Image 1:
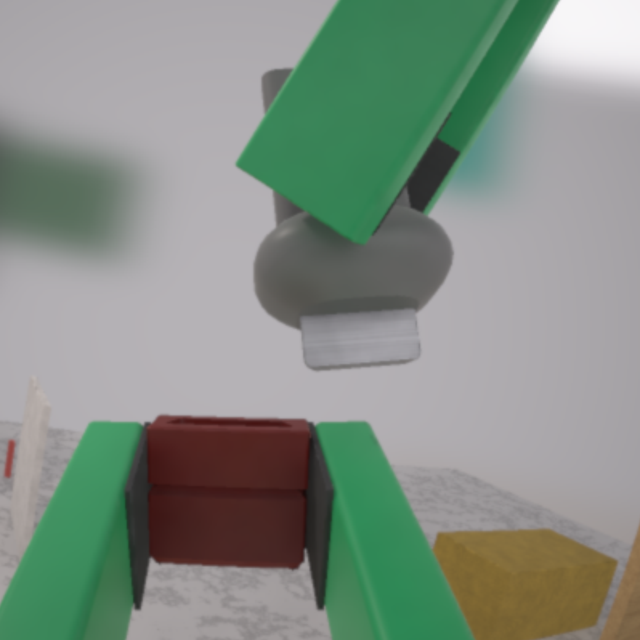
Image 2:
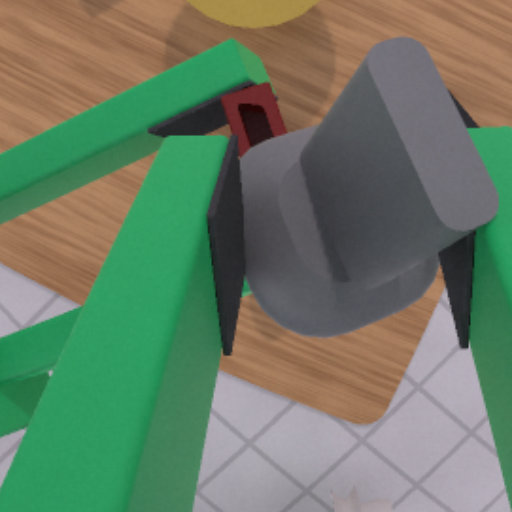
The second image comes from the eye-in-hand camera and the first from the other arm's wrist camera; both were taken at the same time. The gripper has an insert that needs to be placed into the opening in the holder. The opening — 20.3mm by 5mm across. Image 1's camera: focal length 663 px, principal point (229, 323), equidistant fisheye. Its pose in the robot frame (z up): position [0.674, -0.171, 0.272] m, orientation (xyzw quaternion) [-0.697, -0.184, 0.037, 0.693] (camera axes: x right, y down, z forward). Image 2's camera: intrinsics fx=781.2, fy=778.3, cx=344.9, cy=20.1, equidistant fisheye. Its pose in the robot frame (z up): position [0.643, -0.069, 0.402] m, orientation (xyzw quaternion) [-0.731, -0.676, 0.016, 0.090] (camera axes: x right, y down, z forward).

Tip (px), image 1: (362, 365)
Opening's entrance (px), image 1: (229, 422)
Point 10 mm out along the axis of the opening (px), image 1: (230, 361)
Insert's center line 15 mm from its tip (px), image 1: (351, 278)
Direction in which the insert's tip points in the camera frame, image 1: [0.06, 0.96, -0.28]
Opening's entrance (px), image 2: (264, 149)
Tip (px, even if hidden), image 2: (308, 249)
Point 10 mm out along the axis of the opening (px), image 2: (259, 140)
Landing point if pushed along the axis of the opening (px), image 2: (310, 250)
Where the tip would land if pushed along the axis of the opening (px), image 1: (360, 422)
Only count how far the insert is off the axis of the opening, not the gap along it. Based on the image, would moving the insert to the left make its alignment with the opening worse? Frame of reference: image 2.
No
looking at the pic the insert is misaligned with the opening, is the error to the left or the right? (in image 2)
to the right
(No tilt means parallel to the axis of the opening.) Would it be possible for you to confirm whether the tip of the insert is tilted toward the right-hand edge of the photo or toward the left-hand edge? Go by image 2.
It is tilted toward the left-hand edge.
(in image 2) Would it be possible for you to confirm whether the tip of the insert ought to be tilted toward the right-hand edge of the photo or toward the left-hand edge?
It ought to be tilted toward the right-hand edge.
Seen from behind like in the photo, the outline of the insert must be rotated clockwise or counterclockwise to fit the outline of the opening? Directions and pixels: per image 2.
clockwise
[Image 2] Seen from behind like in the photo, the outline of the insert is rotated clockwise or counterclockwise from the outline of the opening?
counterclockwise
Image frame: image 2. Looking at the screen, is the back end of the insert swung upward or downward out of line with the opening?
upward
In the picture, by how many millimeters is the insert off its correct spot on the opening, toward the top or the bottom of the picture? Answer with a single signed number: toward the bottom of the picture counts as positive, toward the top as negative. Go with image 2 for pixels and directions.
+19 mm
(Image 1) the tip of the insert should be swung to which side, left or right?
left
